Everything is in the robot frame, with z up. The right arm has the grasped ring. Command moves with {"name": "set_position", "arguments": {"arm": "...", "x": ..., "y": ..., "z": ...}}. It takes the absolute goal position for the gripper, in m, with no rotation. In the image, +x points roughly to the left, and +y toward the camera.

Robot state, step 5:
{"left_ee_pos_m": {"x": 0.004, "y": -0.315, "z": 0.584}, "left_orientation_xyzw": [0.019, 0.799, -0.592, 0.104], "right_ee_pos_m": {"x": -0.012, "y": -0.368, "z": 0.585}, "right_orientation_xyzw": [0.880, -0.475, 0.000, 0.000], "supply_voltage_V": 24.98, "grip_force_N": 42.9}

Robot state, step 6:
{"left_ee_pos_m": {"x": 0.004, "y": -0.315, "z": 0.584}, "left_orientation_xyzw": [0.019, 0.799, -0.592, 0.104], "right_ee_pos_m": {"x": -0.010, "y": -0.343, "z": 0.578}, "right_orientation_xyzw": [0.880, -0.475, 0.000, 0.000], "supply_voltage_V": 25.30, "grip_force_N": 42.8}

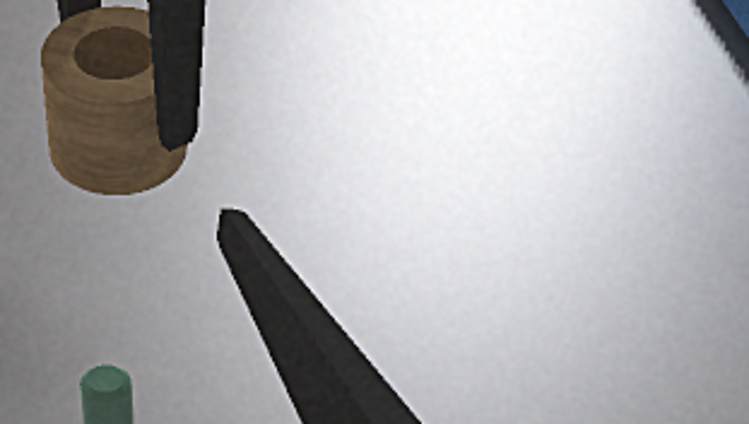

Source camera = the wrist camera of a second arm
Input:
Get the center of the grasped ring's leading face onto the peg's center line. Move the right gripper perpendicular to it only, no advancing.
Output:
{"name": "set_position", "arguments": {"arm": "right", "x": -0.006, "y": -0.341, "z": 0.578}}
